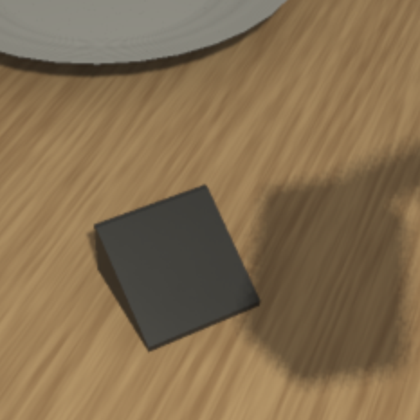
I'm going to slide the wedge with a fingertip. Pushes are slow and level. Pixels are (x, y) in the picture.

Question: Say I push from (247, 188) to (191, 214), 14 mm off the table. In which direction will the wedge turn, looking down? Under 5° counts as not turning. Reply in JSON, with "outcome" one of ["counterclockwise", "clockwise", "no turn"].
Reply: {"outcome": "counterclockwise"}
